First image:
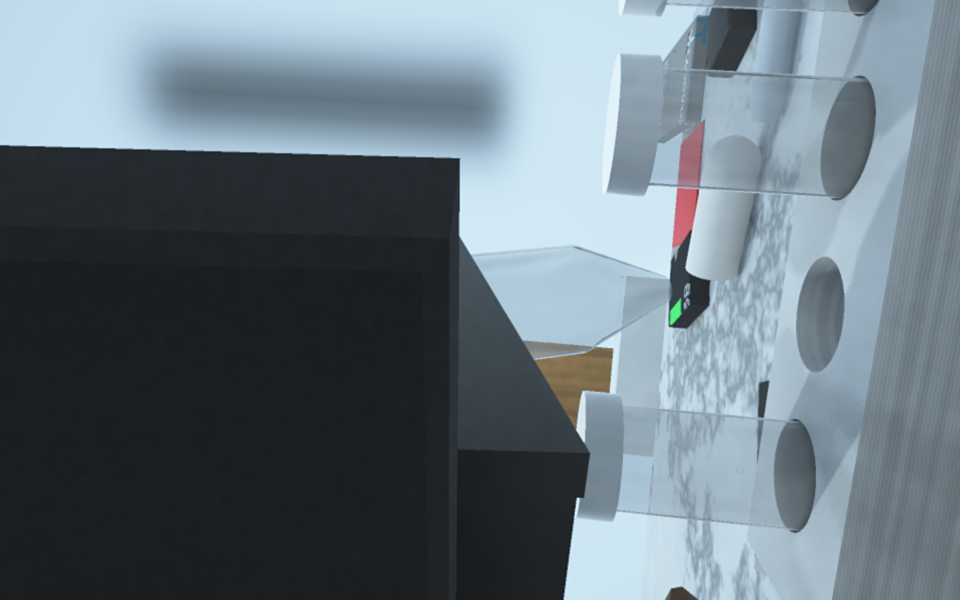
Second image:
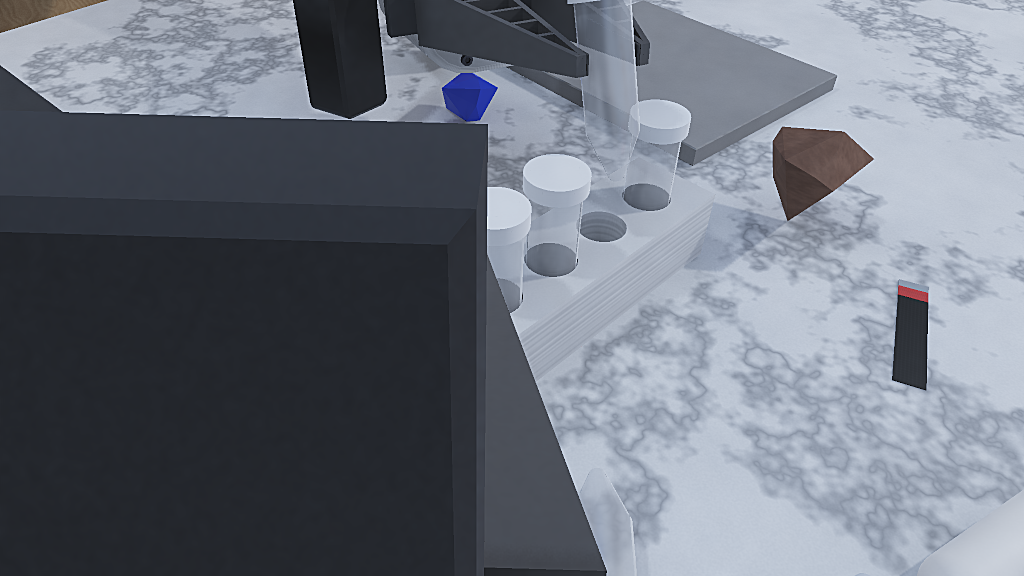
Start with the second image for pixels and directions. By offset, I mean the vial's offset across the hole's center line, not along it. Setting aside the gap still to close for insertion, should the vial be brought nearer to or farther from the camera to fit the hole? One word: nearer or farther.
farther
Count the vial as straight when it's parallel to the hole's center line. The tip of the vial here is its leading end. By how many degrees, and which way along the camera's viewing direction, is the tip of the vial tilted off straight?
17.9° toward the camera
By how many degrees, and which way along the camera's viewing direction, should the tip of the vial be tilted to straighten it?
17.9° away from the camera
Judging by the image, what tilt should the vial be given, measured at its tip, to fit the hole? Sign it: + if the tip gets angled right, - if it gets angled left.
-11.9°
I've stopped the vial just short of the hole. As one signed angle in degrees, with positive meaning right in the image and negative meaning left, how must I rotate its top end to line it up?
11.9°
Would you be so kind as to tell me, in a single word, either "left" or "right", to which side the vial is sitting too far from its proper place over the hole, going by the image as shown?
right
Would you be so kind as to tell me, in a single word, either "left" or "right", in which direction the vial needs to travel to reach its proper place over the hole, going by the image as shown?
left
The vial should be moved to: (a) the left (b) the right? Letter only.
a
